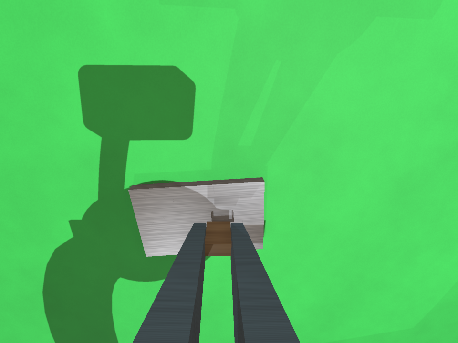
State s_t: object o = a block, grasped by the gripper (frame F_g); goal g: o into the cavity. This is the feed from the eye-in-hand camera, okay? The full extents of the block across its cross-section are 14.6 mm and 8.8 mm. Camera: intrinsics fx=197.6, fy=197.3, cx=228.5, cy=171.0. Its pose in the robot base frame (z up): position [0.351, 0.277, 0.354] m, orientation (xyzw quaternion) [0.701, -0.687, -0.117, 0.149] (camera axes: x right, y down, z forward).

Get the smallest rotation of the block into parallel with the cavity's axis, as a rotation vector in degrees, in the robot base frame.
[0, 0, 0]
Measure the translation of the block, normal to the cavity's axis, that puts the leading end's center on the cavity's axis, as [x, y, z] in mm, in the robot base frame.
[0.0, -2.7, 0.0]
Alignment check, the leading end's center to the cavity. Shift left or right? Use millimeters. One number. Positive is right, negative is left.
2.7
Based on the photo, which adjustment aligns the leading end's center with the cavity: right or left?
right
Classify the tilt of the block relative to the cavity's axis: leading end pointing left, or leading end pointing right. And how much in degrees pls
0 degrees
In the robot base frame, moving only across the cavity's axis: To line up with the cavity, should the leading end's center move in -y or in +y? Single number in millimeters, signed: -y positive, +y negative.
2.7
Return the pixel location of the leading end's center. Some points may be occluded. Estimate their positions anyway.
(218, 226)
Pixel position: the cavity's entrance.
(222, 216)
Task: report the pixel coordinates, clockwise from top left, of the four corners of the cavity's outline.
(210, 211), (233, 209), (233, 221), (211, 222)
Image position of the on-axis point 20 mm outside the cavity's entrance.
(222, 235)
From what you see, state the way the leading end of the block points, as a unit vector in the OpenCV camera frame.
[-0.04, -0.37, 0.93]
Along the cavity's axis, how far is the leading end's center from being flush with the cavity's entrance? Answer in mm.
11.5 mm
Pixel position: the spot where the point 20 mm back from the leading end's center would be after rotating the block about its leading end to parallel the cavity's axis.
(218, 249)
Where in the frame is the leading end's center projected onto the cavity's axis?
(222, 226)
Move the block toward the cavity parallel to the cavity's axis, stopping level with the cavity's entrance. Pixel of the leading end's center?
(218, 216)
